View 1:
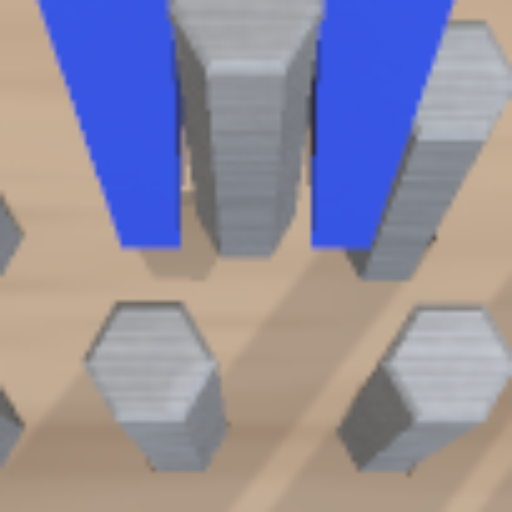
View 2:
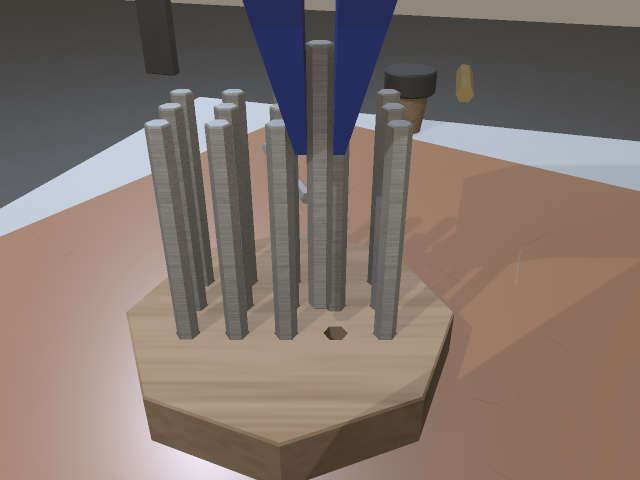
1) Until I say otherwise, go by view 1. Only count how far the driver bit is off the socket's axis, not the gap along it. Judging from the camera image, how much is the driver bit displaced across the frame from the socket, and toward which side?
4.1 mm toward the right
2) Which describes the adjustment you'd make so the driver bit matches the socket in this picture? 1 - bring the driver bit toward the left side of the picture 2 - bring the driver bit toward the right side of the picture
1
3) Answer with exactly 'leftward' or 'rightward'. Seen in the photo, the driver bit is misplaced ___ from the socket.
rightward
